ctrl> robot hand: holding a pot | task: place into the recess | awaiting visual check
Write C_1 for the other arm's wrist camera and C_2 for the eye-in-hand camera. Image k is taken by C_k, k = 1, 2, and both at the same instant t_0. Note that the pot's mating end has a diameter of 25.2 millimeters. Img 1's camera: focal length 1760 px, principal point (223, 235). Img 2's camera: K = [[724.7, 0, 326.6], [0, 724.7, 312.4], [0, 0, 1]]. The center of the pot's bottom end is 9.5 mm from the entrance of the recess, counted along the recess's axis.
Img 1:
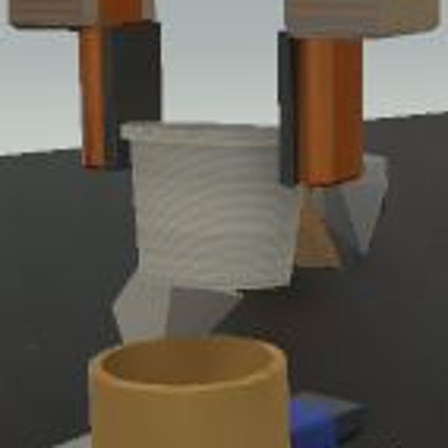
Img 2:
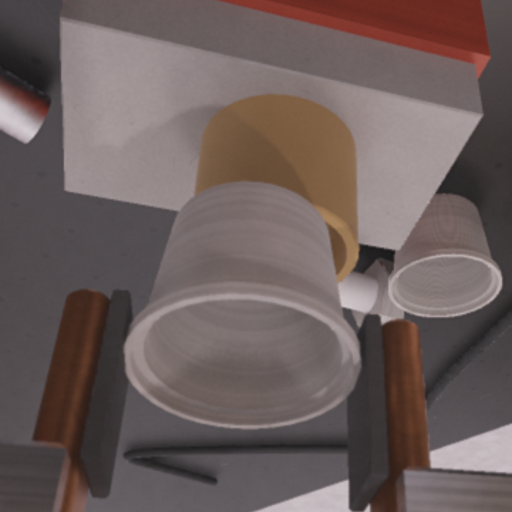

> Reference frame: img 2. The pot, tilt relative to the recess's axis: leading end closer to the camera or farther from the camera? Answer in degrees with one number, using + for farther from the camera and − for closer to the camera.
7
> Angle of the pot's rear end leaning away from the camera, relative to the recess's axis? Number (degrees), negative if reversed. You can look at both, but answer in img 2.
-7
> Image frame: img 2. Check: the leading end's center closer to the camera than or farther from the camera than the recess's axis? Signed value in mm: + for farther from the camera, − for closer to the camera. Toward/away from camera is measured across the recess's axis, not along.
-16.1
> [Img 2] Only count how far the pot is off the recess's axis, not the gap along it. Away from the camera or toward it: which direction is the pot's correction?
Away from the camera.
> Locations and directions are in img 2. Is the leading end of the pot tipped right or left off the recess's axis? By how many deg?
Left, 1°
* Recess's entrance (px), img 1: (187, 360)
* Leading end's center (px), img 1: (215, 278)
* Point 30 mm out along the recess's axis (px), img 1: (180, 174)
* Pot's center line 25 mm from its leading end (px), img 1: (220, 128)
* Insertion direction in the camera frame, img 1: [0.03, 0.98, 0.21]
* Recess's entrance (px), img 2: (273, 254)
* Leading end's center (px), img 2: (251, 241)
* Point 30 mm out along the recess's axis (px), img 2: (266, 399)
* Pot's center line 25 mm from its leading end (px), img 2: (243, 368)
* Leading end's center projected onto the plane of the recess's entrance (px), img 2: (254, 196)
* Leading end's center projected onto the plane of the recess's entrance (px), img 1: (216, 333)
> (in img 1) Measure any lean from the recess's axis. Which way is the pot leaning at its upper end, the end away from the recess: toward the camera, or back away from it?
Back away from it
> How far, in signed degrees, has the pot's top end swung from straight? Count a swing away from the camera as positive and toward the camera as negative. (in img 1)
+6°
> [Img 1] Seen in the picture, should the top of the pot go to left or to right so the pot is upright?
left
